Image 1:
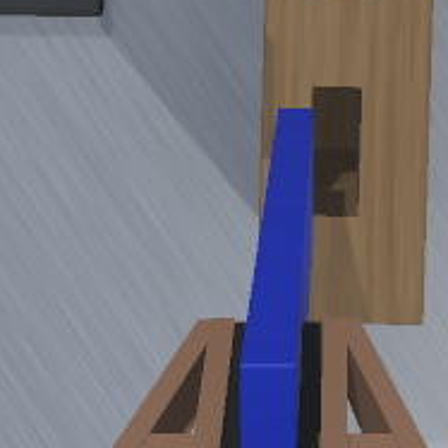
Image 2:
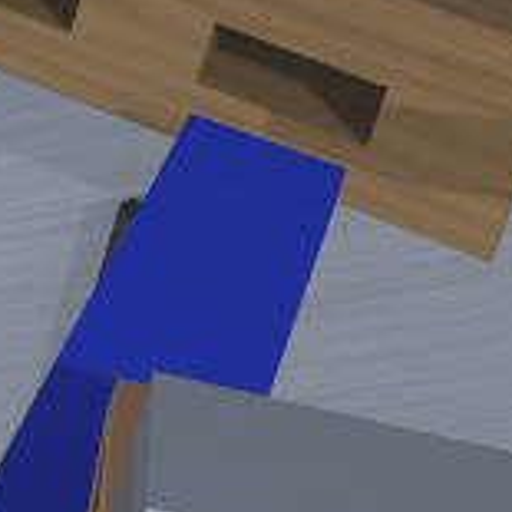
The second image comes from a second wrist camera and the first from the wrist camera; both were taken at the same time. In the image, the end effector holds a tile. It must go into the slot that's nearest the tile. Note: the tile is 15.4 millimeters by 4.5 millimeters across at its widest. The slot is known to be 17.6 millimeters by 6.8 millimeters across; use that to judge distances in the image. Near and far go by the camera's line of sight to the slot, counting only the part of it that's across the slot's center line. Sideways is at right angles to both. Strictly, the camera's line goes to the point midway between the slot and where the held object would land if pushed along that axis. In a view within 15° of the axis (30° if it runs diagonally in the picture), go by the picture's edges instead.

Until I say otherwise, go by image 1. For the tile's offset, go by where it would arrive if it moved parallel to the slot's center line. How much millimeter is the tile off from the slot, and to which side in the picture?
5.1 mm to the left
